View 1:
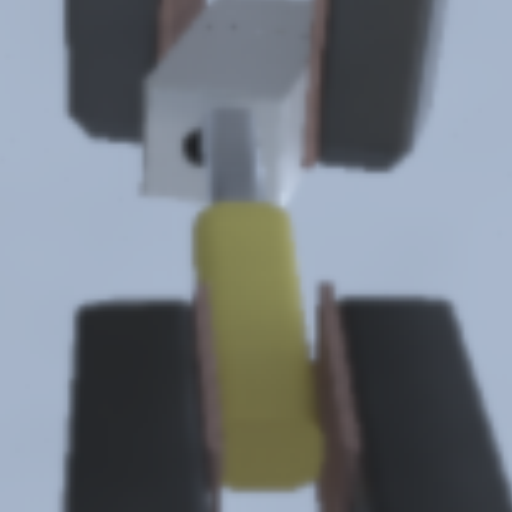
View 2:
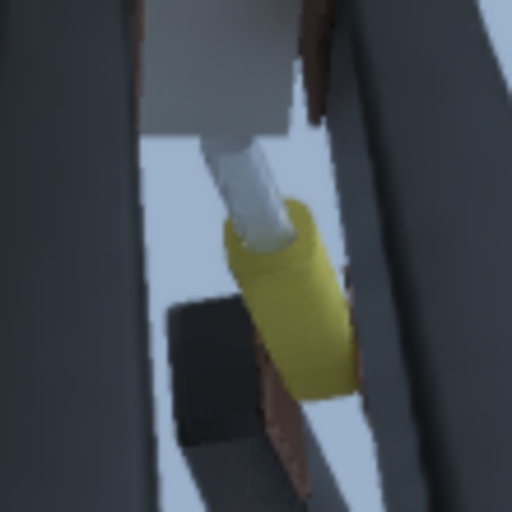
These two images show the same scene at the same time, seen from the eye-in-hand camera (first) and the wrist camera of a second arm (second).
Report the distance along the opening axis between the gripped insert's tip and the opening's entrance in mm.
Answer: 1 mm
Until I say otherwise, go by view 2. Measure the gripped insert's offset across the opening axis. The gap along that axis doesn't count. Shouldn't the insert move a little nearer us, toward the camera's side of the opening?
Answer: No
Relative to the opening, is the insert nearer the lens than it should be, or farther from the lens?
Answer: Nearer
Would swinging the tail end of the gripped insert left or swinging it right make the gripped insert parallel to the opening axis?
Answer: left
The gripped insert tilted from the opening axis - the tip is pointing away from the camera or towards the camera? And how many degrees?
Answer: 16° towards
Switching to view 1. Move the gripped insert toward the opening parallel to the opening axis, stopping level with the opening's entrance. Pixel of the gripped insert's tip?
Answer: (232, 114)
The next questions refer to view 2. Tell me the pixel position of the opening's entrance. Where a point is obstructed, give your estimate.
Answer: (205, 94)
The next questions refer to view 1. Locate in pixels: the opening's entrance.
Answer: (211, 149)
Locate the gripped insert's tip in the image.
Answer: (227, 121)
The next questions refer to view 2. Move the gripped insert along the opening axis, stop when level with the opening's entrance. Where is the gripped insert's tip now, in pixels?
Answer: (228, 123)
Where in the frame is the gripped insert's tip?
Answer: (227, 139)
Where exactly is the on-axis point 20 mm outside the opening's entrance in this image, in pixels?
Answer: (190, 306)
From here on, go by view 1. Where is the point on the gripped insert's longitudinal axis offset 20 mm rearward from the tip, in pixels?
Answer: (249, 303)
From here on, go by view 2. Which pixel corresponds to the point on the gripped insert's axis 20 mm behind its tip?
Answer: (287, 281)
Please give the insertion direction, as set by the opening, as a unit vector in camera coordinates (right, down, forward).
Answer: [-0.01, -0.77, -0.64]
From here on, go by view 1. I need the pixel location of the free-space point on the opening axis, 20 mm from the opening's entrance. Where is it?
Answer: (140, 254)
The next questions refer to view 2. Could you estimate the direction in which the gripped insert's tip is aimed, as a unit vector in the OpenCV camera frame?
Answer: [-0.28, -0.56, -0.78]
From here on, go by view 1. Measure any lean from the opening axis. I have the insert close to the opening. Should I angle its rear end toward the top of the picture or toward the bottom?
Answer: Top
